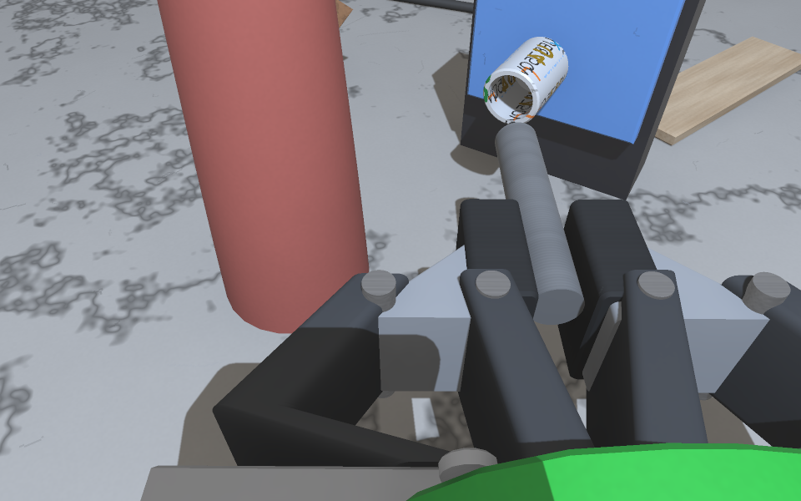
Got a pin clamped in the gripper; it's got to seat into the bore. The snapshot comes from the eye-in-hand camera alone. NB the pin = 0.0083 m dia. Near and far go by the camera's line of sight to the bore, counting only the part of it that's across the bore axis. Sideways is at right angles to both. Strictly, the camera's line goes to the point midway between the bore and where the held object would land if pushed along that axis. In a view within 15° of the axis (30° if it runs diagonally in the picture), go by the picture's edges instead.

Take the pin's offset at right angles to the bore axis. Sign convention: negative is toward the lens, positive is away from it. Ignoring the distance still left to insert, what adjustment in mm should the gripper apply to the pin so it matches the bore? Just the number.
4.5
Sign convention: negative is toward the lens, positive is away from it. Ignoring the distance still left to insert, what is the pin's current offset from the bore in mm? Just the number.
-4.5
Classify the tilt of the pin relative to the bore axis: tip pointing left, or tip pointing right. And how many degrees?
Left, 27°
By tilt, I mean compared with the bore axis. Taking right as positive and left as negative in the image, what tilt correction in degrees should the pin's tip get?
27°
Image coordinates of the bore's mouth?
[509, 98]
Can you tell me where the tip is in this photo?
[515, 140]
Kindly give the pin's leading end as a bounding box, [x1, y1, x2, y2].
[494, 122, 536, 156]
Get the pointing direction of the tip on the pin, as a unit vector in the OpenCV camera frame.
[0.01, -0.71, 0.71]
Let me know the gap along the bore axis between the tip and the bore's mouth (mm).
16.0 mm
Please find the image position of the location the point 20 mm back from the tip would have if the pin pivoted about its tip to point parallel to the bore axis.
[471, 194]
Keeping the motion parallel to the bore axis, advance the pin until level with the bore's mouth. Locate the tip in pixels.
[544, 104]
